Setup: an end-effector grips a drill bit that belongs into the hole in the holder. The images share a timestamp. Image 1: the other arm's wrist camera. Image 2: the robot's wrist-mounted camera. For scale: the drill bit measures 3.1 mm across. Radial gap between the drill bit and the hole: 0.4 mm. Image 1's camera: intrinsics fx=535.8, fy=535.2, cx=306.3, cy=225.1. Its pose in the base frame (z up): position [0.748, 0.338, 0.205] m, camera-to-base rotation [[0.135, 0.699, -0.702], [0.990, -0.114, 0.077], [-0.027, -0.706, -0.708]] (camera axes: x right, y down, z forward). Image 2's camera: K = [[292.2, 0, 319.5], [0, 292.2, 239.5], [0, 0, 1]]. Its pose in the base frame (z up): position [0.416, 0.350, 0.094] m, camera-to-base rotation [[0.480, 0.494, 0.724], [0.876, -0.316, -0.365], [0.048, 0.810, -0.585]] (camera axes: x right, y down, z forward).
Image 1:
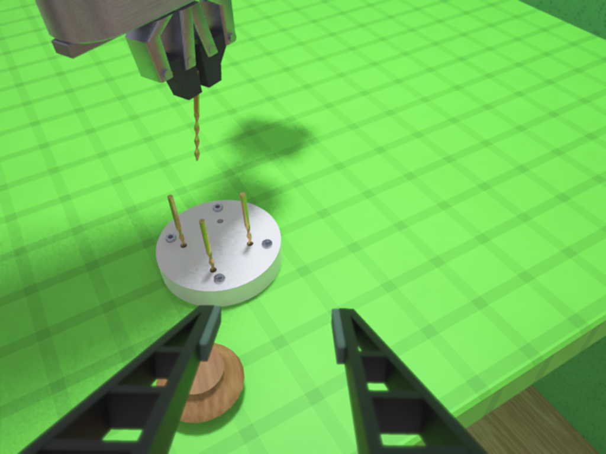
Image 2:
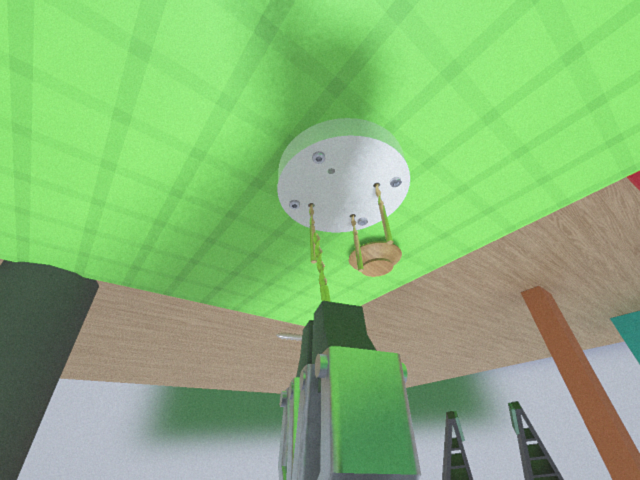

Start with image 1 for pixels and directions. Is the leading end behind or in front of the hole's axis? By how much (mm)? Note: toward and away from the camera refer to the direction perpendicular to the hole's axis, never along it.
8 mm behind
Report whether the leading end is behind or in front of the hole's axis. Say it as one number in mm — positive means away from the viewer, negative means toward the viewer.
8
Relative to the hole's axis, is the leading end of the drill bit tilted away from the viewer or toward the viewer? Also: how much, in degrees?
9 degrees toward
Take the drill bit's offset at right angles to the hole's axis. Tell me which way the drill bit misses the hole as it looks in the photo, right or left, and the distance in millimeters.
Left, 6 millimeters
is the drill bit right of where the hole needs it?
no
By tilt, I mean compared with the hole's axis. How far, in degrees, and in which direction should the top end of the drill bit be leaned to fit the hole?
10° to the left
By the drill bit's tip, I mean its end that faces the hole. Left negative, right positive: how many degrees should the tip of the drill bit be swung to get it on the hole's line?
10°
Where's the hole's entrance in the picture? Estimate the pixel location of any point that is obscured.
(220, 221)
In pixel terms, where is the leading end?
(196, 159)
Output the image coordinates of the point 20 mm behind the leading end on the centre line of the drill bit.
(196, 126)
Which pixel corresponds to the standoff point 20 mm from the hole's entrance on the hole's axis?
(215, 196)
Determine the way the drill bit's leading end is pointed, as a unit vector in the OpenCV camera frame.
[-0.11, 0.82, 0.56]
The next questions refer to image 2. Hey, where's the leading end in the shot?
(316, 234)
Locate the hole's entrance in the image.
(331, 171)
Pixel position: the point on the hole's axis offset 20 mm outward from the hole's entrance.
(334, 199)
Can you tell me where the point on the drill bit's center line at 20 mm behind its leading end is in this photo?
(321, 269)
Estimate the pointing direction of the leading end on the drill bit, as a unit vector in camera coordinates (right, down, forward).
[-0.11, -0.65, 0.75]
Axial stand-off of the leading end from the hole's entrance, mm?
43 mm
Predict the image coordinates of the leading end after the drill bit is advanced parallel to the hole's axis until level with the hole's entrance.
(312, 167)
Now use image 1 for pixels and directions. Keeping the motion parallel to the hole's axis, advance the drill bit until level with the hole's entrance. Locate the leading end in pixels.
(208, 214)
